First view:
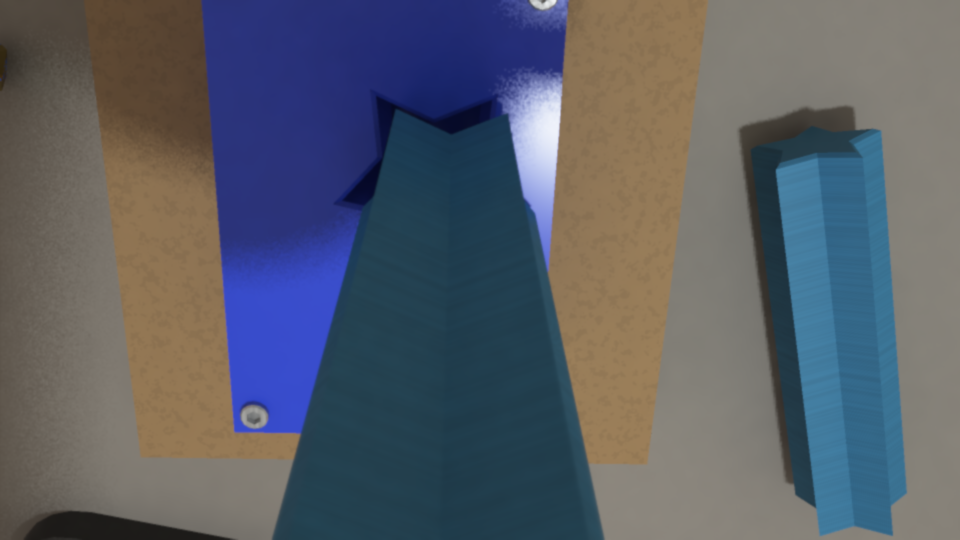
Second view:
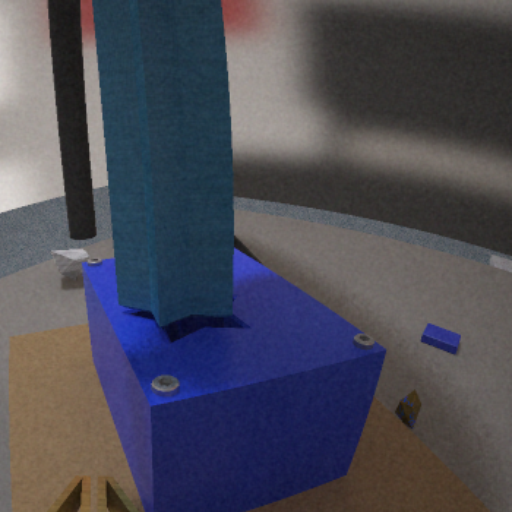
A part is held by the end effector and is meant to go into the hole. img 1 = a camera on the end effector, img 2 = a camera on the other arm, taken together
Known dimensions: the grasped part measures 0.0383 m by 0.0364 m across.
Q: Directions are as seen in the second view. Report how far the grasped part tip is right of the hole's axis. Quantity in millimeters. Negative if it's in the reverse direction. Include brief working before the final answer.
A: Tip at (178, 306), hole at (190, 310)
Gap along the axis ≈ 2.1 mm
Pushed straight in, it lands at (178, 311)
Its miss has a component of 11.4 px left
Scale that way ≈ 2.96 px/mm
Offset = 11.4 / 2.96 = 3.9 mm
So: -3.9

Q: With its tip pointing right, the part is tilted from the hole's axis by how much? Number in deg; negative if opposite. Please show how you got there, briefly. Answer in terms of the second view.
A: Tip at (178, 306)
50 mm back along its center line: (172, 153)
If it were straight, that would be at (173, 153)
The difference has a component of 1.8 px left
At about 3.35 px/mm, that's 1.8 / 3.35 = 0.5 mm
Its back end leans asin(0.5 / 50) = 1° that way, so its tip points right
So: 1

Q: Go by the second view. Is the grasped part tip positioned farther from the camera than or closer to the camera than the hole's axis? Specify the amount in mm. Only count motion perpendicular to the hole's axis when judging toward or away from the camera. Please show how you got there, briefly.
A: The second view: tip at (178, 306), hole at (190, 310)
The first view: tip at (450, 181), hole at (432, 176)
Let g be the gap along the axis, d the offset away from the second view's camera, and s the offset to the right in the second view
s ≈ -3.8 mm
In the second view it looks 1.5 mm out along the axis: 0.9 g + 0.43 d + 0.01 s = 1.5
In the first view it looks 1.0 mm out along the axis: 0.28 g + 0.91 d - 0.3 s = 1.0
Solving: g = 2.1 mm, d = -0.8 mm
So: Closer, 0.8 mm

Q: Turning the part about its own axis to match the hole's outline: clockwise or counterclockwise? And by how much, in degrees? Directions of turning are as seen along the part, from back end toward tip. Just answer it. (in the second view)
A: 0 degrees

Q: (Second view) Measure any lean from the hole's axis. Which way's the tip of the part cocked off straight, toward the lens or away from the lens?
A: Toward

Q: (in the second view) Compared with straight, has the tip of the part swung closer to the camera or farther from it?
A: closer
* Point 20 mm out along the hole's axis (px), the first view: (430, 203)
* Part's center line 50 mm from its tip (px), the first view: (447, 280)
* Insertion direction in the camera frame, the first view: [-0.04, -0.38, 0.93]
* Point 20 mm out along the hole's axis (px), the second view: (189, 253)
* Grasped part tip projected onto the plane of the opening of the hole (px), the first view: (450, 179)

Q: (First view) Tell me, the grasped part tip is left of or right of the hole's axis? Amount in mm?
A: Right, 3.9 mm

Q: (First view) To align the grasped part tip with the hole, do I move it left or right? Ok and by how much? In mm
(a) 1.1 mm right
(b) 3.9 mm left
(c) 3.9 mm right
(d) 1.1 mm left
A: b
